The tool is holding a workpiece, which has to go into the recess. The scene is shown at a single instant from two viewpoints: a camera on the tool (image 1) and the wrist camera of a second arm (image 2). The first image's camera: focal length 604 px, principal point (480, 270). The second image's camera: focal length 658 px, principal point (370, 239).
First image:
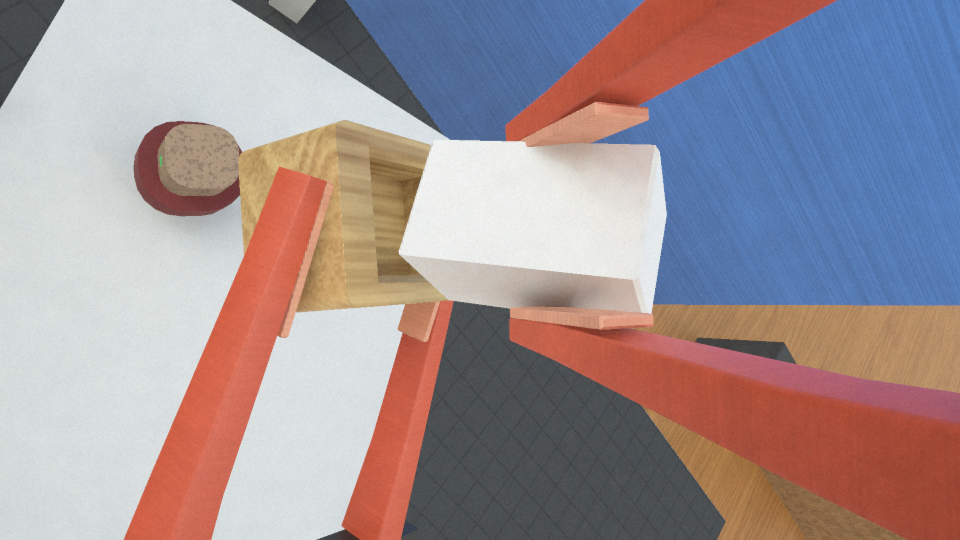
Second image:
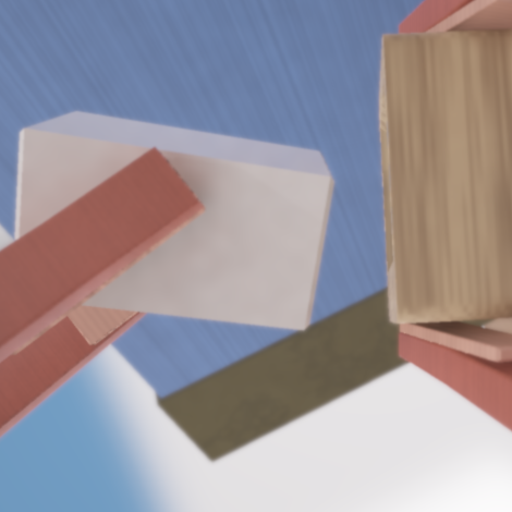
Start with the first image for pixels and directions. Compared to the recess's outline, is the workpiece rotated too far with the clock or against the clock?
with
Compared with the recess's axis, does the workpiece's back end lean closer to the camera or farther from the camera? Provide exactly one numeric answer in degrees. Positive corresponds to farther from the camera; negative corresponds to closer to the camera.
7
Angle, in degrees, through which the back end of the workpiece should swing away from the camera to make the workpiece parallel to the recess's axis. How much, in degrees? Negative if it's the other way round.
-7
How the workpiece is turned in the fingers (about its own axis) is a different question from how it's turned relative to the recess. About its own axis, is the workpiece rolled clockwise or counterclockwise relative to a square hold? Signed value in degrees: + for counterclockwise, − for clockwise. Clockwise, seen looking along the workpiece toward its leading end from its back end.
-22
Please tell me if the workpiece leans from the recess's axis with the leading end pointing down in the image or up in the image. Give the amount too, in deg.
up, 13 deg
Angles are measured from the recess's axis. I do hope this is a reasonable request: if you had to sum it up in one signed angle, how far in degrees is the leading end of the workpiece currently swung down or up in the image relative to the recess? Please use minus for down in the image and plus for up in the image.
+13°
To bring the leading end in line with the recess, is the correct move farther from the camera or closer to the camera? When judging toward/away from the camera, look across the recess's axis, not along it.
farther
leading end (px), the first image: (438, 223)
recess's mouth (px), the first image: (416, 219)
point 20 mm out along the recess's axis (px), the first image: (480, 207)
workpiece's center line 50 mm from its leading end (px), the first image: (653, 241)
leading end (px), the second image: (317, 234)
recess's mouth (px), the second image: (385, 185)
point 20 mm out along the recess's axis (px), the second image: (287, 189)
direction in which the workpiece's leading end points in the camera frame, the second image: [0.97, 0.14, 0.18]
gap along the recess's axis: 14.0 mm
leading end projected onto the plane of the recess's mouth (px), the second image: (388, 231)
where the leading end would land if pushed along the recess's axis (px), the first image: (393, 231)
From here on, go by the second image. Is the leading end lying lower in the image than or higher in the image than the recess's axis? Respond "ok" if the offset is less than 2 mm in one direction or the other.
lower
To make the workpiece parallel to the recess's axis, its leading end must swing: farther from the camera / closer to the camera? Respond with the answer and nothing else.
closer
